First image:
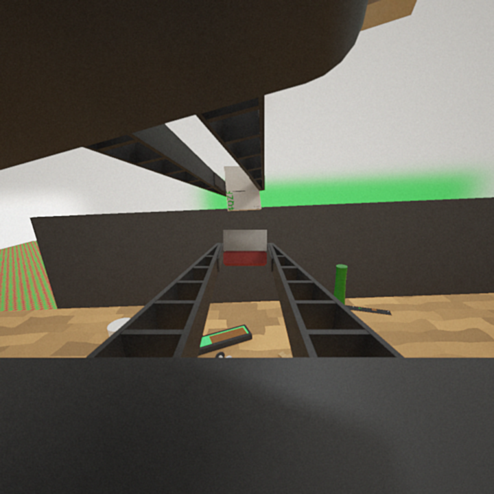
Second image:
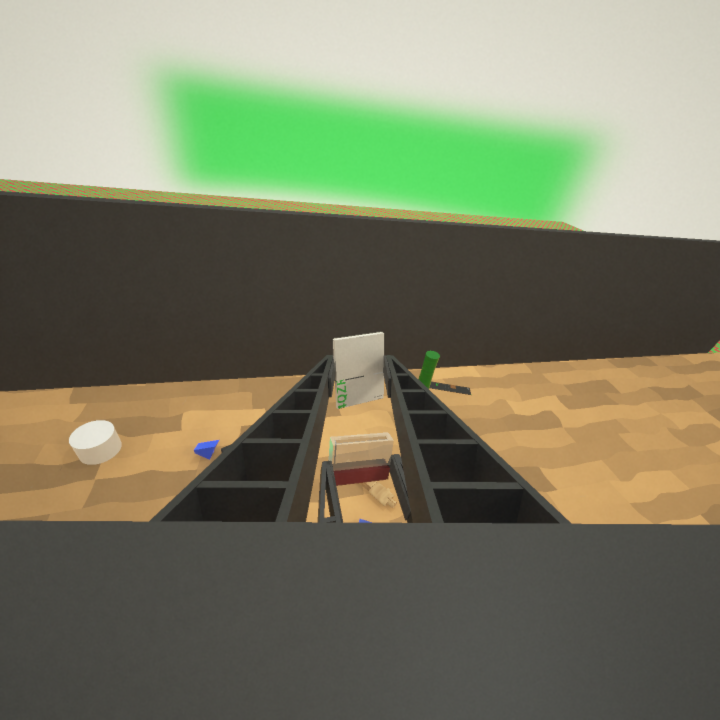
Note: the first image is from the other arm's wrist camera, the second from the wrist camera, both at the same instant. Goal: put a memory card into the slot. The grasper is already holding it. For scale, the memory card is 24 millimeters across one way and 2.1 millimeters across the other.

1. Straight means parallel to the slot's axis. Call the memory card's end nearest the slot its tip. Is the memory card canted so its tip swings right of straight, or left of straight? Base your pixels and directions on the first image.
Right
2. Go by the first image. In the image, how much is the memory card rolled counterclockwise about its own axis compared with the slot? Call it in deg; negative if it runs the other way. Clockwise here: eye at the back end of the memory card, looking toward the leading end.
+12
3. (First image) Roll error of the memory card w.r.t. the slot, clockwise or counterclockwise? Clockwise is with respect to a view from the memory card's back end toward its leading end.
Counterclockwise
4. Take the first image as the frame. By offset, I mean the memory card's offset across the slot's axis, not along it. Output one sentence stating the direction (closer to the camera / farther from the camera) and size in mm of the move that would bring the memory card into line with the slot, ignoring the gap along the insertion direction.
Move it 6.2 mm closer to the camera.
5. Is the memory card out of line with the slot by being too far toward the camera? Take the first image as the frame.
No
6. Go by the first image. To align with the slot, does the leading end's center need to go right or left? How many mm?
0.3 mm right
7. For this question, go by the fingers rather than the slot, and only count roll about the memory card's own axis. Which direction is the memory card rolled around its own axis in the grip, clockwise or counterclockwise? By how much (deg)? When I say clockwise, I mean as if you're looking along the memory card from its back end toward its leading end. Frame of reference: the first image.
28 deg counterclockwise
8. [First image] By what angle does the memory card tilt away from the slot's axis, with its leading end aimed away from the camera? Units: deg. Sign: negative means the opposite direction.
-3
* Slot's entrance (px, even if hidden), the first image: [245, 230]
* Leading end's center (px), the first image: [244, 209]
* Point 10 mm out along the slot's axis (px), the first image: [245, 215]
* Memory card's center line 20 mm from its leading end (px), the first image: [242, 182]
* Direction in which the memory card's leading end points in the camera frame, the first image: [0.10, 0.99, -0.08]
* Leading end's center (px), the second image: [360, 402]
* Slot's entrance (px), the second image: [362, 438]
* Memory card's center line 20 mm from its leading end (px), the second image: [359, 361]
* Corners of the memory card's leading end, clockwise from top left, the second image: [336, 407], [381, 396], [383, 398], [338, 409]
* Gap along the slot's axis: 15.4 mm
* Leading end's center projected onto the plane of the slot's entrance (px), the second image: [357, 431]
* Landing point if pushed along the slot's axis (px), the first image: [244, 231]
